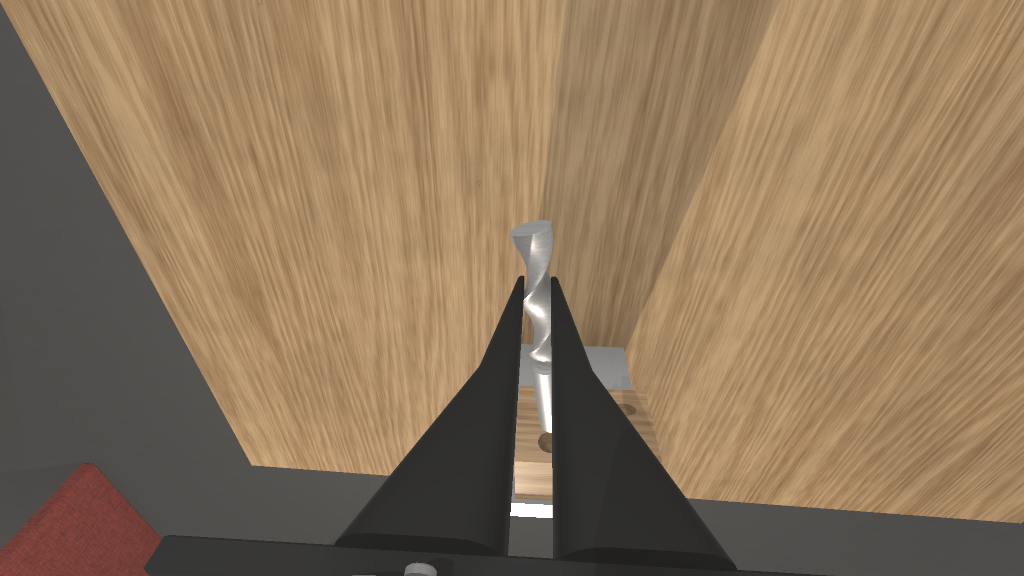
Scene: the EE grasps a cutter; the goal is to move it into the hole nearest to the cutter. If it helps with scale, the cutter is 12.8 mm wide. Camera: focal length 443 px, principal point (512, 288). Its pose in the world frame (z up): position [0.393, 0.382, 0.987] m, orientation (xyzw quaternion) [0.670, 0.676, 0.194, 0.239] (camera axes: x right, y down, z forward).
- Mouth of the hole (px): (550, 442)
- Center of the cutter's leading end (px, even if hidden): (552, 421)
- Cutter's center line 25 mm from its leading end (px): (549, 398)
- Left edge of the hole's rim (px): (538, 441)
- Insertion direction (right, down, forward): [0.01, 0.81, 0.58]
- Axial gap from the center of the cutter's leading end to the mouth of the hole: 19.5 mm
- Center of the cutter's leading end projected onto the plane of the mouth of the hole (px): (550, 444)

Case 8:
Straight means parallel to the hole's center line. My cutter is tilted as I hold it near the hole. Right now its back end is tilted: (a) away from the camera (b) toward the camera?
b

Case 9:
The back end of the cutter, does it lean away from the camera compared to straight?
No

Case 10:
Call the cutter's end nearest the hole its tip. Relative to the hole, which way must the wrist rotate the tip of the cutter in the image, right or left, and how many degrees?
Left, 4.3 degrees

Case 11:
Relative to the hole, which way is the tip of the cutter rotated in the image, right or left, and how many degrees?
Right, 4.3 degrees

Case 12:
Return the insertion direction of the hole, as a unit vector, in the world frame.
[1.00, 0.00, 0.00]

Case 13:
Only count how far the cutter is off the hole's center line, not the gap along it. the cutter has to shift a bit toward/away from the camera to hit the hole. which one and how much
away, 1.6 mm

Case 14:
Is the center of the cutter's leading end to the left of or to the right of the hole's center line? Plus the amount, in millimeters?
Right, 0.3 mm

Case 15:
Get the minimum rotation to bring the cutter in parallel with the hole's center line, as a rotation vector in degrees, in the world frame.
[0, -13, -5]

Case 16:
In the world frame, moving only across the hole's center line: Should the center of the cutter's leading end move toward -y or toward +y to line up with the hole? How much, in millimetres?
-y, 0.2 mm
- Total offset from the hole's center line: 1.6 mm
